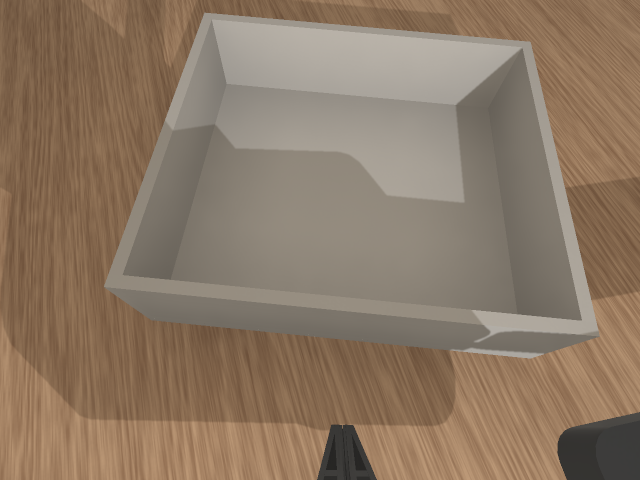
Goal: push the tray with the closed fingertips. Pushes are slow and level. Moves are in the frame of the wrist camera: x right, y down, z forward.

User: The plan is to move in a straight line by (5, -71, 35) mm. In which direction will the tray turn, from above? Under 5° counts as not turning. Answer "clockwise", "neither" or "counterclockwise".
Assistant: neither

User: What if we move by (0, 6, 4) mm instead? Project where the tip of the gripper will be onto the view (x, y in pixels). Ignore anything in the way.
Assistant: (339, 458)

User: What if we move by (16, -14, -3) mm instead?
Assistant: (399, 402)
